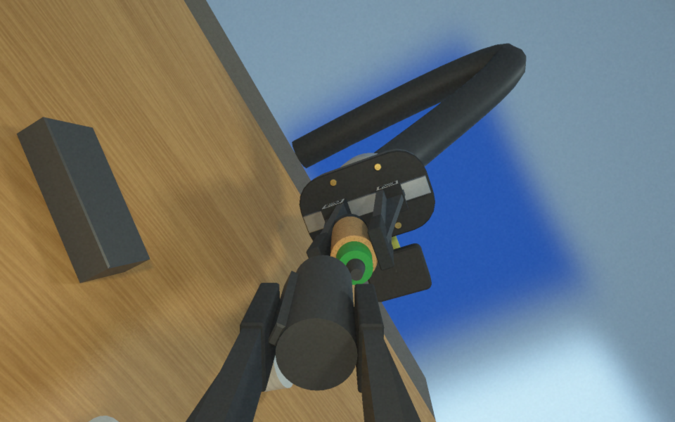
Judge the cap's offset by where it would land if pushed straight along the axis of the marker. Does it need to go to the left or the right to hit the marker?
right
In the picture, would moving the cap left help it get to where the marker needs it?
No
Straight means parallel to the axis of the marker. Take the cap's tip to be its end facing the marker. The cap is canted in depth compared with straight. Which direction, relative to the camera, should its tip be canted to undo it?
Away from the camera
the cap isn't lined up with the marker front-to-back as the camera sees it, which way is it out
back, away from the camera
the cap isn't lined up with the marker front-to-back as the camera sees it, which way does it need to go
forward, toward the camera
